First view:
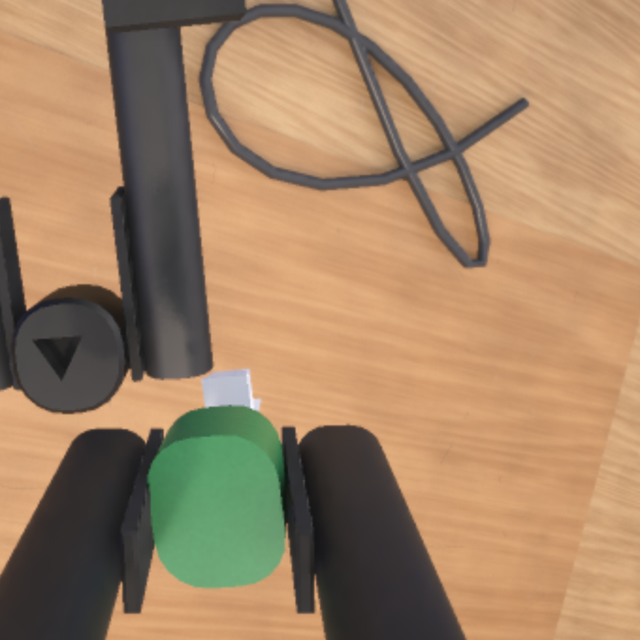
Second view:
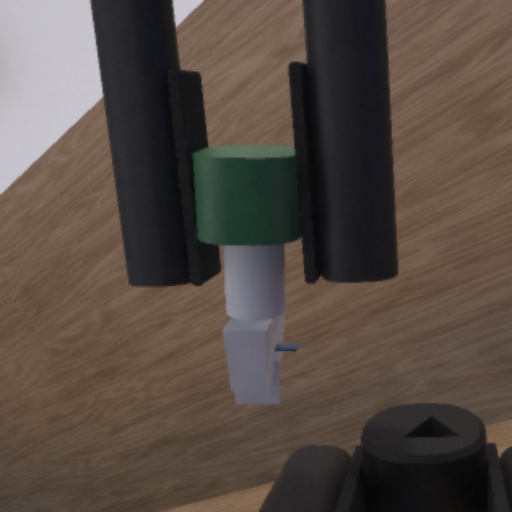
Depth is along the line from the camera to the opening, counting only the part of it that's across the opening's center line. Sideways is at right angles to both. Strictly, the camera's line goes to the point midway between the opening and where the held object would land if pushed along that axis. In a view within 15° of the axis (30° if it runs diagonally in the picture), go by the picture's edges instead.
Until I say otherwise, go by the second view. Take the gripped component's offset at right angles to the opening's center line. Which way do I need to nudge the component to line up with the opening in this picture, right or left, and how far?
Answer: Right, 27.8 mm

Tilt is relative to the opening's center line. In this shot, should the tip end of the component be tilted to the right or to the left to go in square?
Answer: It should be tilted to the right.

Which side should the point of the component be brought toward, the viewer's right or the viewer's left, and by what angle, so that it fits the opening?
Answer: The viewer's right, 3.6°

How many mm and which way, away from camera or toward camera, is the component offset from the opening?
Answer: 17.1 mm away from the camera.
